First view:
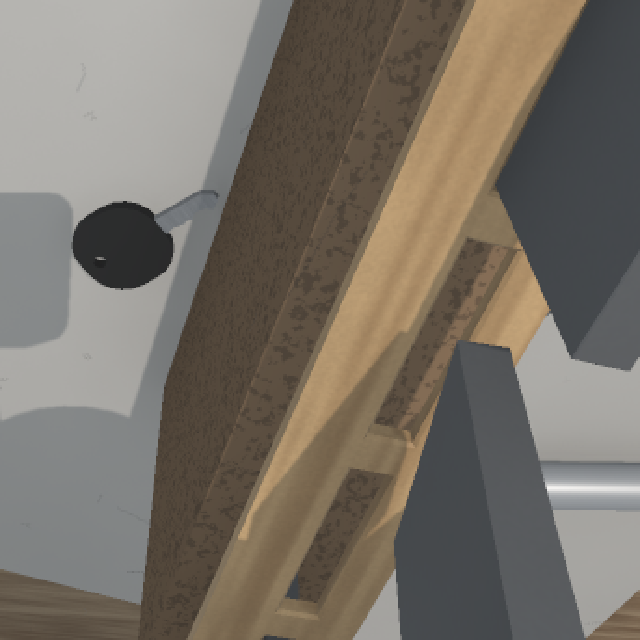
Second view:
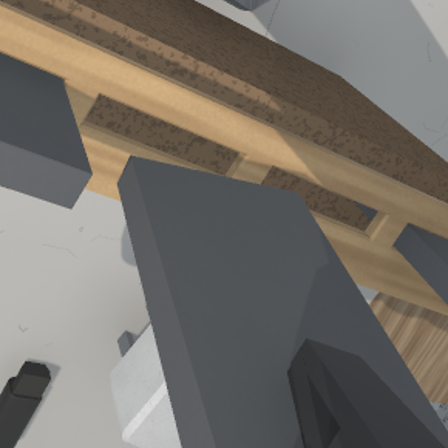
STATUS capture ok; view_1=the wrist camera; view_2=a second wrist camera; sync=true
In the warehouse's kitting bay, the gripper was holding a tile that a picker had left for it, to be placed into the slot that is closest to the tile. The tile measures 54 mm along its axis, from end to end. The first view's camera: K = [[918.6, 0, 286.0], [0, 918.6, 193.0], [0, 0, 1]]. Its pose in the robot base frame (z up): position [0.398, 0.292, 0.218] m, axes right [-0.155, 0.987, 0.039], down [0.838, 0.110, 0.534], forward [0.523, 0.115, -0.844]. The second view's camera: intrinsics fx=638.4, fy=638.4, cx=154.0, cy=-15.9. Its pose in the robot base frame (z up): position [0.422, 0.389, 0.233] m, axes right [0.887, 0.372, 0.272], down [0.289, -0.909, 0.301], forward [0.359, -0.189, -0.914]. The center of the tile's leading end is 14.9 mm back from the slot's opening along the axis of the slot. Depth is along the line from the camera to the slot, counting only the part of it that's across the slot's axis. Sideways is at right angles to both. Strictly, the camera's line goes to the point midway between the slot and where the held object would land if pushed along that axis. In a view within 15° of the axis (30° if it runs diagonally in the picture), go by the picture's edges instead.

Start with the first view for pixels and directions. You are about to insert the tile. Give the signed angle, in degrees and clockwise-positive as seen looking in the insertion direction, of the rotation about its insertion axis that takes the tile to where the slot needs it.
+9°
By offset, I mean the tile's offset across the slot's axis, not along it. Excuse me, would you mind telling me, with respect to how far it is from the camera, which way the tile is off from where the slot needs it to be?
Too far from the camera
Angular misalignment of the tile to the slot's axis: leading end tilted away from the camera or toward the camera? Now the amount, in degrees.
away, 4°
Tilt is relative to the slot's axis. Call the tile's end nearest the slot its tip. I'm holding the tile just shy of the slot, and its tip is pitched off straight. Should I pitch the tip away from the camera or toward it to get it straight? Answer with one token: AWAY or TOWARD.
TOWARD
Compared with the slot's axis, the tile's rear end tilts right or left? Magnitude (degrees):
left, 4°
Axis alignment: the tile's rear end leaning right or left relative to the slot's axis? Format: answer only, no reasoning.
left
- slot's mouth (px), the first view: (438, 351)
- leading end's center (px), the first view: (447, 451)
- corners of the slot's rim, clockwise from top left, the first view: (468, 240), (519, 253), (413, 445), (368, 436)
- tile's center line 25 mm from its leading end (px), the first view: (471, 614)
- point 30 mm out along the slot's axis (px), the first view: (483, 520)
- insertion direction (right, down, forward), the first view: [-0.04, -0.53, 0.84]
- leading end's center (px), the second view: (211, 187)
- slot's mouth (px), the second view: (168, 142)
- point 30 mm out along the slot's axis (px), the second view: (218, 232)
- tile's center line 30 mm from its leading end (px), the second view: (267, 313)
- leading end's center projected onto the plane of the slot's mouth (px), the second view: (187, 147)
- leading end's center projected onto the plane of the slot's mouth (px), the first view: (428, 374)
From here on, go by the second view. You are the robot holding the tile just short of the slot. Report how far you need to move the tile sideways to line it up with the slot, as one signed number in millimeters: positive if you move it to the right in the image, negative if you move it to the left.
-2.9 mm
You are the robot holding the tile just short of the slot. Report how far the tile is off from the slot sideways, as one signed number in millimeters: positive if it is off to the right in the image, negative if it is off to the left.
+2.9 mm
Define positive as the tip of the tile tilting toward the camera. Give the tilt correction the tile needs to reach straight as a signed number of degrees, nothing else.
-2
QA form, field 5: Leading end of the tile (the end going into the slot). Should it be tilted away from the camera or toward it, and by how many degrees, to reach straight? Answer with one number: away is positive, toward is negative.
2°
